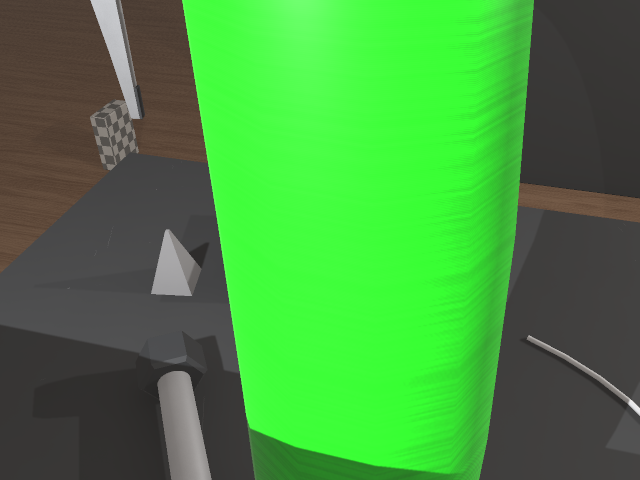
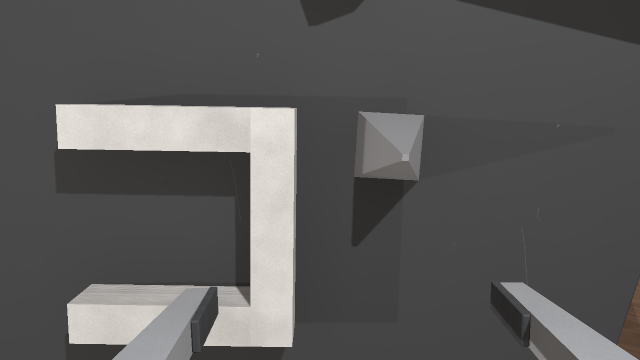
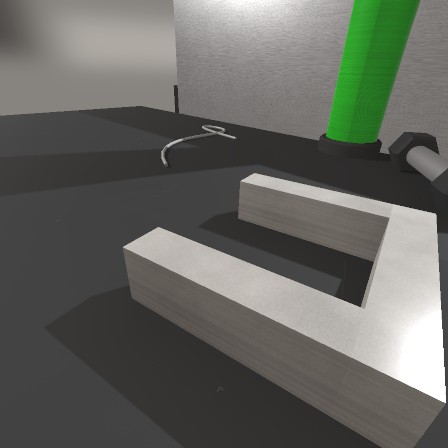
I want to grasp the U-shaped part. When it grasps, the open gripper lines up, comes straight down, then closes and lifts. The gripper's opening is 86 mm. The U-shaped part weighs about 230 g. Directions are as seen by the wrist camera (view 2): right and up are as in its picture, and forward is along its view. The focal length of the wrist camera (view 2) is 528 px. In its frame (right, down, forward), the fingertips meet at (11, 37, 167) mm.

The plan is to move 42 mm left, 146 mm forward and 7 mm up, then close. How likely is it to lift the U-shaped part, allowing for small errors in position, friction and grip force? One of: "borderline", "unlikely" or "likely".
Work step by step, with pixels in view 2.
Open fingertips: (195, 231) and (340, 229)
Their height above the table: 10 mm
Way in: clear.
The fingers overlap it by 23 mm from their tips.
Width at the pads: 23 mm
Once gripped, the pads press on it head-on.
Weight: about 230 g
Center of mass: (208, 223), 40 mm horizontally from the middle of where it's gripped
The pads can hold that.
Answer: likely

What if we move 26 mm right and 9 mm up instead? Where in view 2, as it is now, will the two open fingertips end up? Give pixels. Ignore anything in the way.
(299, 270) and (571, 265)

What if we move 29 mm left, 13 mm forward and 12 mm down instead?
(141, 327) and (394, 322)

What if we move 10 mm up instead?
(218, 269) and (490, 264)

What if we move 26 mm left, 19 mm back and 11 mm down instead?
(111, 355) and (418, 350)

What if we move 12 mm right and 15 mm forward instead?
(262, 289) and (511, 285)

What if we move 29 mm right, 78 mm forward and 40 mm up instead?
(312, 175) and (498, 172)
